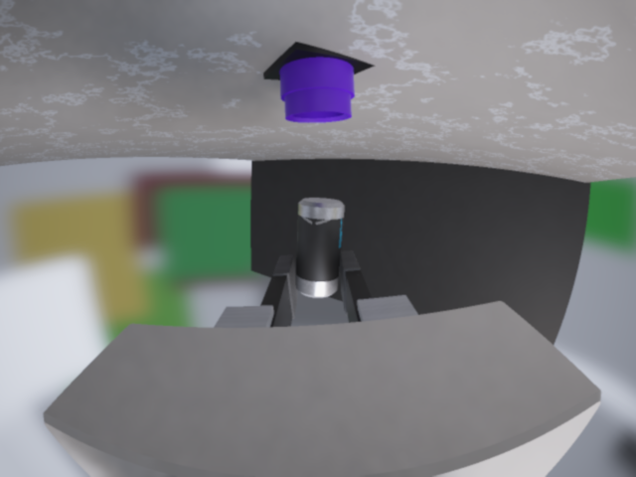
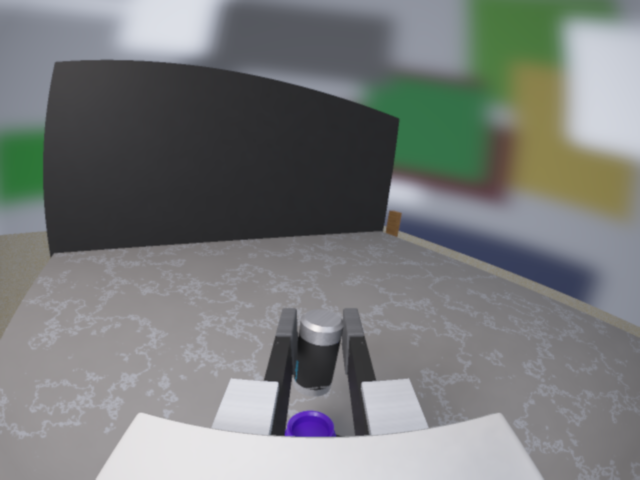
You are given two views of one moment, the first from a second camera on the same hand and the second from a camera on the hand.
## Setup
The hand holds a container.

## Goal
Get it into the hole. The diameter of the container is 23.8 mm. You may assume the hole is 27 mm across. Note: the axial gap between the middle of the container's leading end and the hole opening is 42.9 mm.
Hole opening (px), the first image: [318, 117]
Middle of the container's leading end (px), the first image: [321, 200]
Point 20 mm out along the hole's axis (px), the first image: [319, 156]
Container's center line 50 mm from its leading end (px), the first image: [316, 288]
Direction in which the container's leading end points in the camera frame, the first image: [0.06, -0.96, -0.26]
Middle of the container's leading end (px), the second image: [311, 385]
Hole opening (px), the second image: [310, 426]
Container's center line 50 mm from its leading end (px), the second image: [322, 318]
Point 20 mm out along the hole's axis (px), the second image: [311, 409]
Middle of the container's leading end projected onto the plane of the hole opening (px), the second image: [310, 426]
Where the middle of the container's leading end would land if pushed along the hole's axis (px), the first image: [318, 117]
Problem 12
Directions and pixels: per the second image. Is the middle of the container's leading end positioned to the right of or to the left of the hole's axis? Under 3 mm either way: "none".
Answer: none
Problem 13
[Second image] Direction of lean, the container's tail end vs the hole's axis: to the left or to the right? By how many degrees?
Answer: Right, 5°
